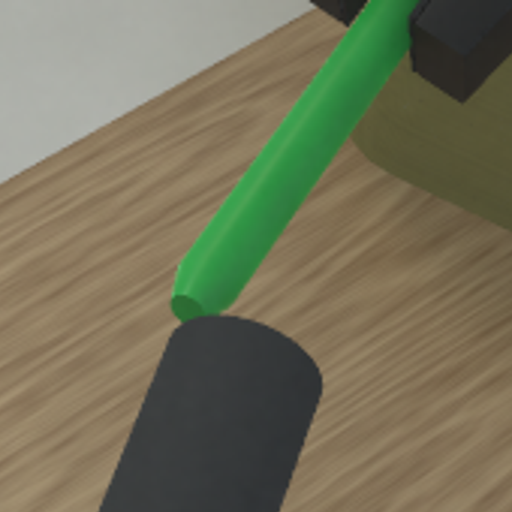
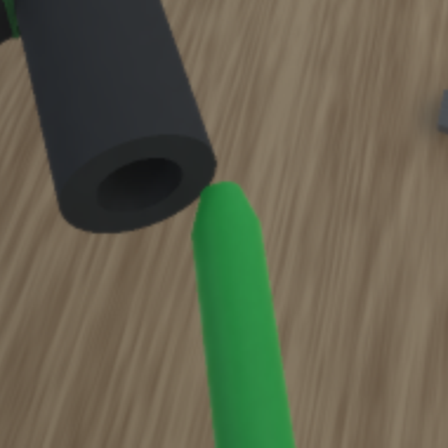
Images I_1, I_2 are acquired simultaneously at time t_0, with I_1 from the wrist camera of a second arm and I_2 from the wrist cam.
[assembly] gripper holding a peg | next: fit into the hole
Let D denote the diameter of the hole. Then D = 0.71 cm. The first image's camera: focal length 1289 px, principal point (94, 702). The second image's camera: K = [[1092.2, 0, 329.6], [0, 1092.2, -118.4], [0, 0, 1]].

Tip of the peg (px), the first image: (187, 310)
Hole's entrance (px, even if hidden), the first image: (244, 369)
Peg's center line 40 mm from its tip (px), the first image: (392, 20)
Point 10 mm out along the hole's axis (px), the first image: (282, 270)
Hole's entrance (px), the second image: (139, 185)
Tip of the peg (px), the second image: (220, 191)
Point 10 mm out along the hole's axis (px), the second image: (171, 297)
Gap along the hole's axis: 3.1 mm
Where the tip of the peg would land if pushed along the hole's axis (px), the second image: (209, 159)
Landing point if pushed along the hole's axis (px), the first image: (174, 342)
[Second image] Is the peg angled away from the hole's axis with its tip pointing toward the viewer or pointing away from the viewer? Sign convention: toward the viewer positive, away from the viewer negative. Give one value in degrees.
5
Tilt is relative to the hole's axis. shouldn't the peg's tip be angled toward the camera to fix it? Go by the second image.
no
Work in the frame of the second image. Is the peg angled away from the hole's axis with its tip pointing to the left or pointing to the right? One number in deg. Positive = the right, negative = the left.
10
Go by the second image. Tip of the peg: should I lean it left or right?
Left.
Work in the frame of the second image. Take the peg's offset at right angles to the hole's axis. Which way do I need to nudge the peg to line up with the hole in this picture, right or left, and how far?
Left, 6.0 mm
